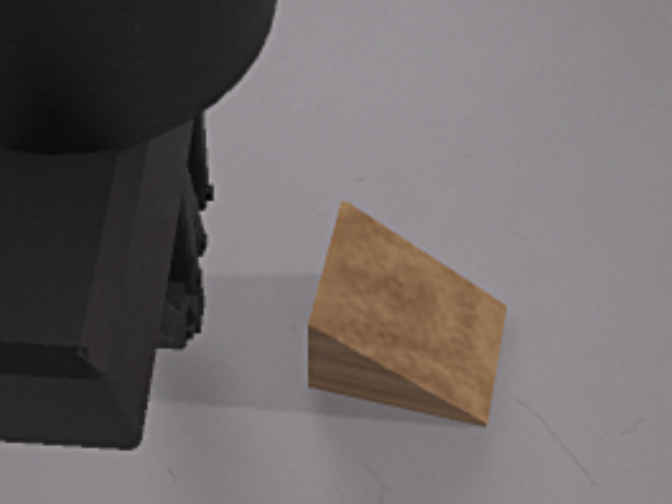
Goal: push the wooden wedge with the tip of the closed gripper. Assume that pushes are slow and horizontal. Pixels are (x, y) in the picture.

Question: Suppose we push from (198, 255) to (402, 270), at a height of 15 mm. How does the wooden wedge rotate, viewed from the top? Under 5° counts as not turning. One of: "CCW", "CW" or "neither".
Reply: CW
